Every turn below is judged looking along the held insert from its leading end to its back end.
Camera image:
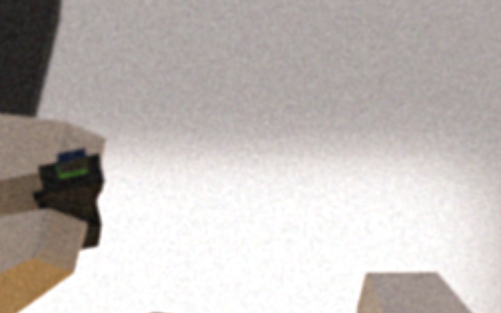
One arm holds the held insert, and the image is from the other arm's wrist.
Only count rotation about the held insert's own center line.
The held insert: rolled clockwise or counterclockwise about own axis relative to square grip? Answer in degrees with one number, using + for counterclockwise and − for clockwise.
25
